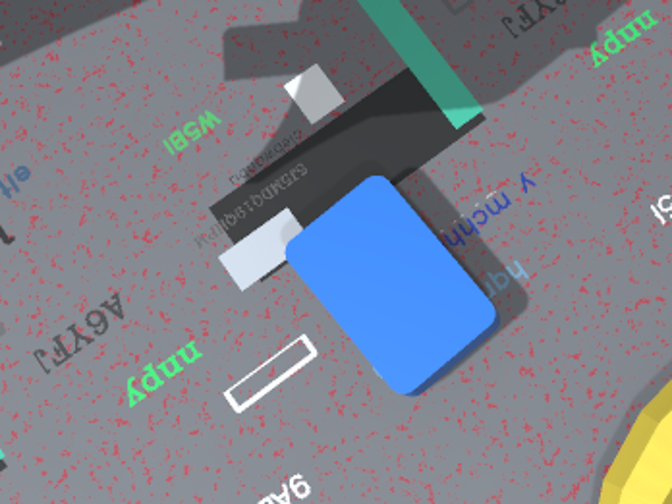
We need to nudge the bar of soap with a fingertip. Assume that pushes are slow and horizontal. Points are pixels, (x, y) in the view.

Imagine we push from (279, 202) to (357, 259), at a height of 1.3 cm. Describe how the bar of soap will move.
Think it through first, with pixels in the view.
In the view, it goes mostly right.
The center of mass is at (394, 286).
The push's line passes through the center of mass.
Pushing right, through the center of mass, slides it with almost no turn.
Answer: It slides along with almost no turn.
